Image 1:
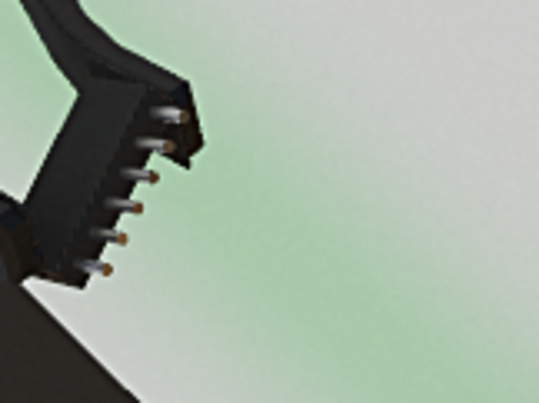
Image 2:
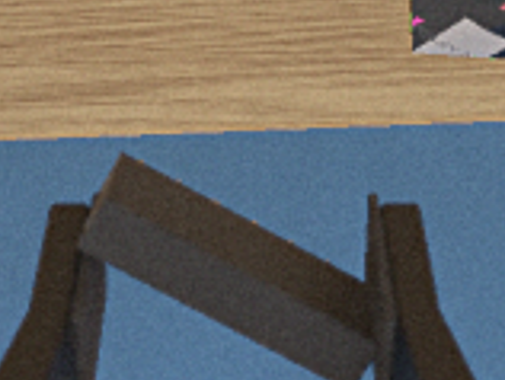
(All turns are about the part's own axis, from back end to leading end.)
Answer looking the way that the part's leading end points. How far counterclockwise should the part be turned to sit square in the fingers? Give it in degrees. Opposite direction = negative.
29.2
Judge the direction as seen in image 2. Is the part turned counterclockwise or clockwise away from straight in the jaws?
clockwise
